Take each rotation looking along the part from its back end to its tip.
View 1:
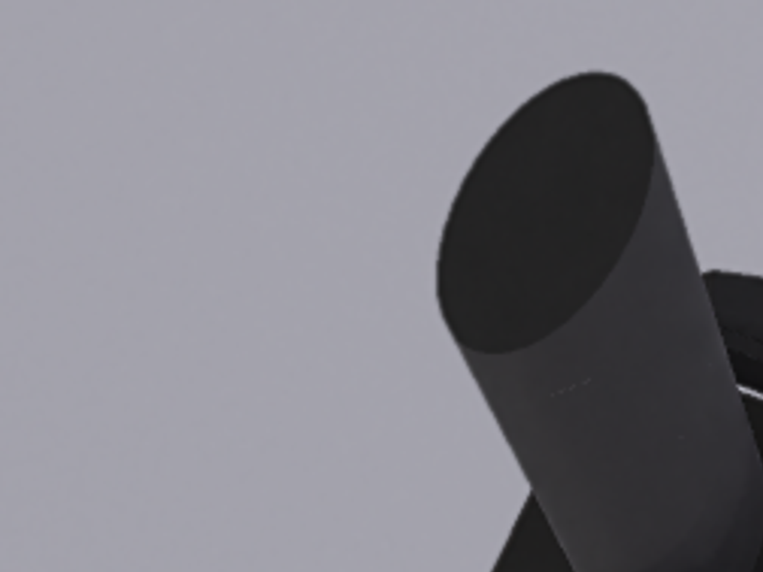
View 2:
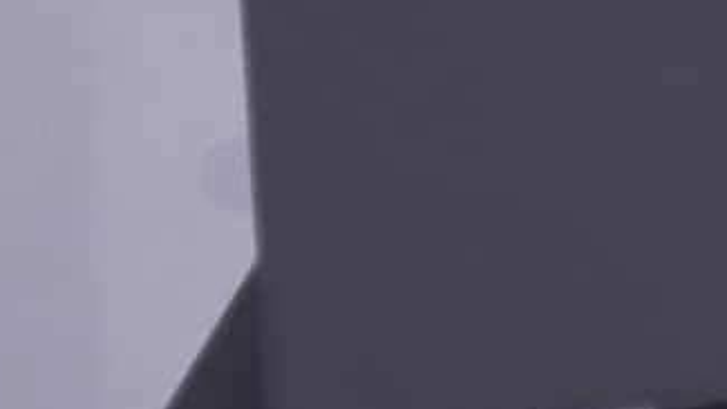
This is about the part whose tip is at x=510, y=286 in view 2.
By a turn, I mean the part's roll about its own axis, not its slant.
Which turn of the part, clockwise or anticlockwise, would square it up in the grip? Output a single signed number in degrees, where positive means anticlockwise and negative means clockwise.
-9
